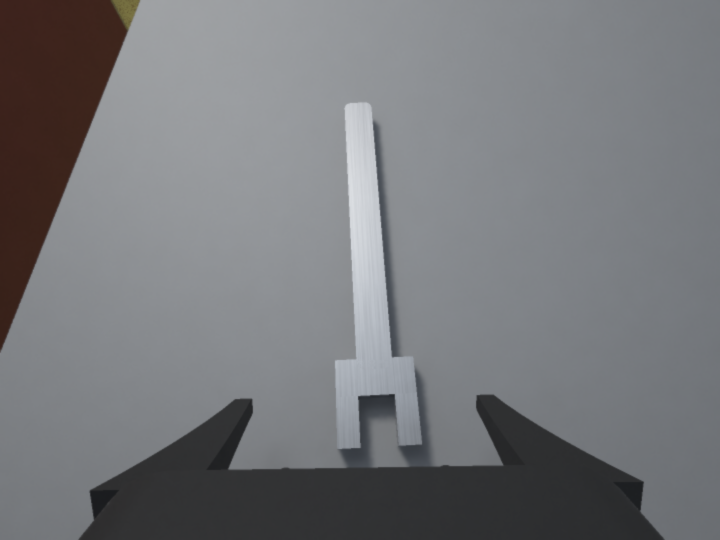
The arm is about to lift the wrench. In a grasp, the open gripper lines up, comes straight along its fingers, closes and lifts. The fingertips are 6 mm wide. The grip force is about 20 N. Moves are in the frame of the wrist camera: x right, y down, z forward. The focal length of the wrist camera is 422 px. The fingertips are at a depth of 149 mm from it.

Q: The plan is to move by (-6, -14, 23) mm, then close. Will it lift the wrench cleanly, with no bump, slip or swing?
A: No.
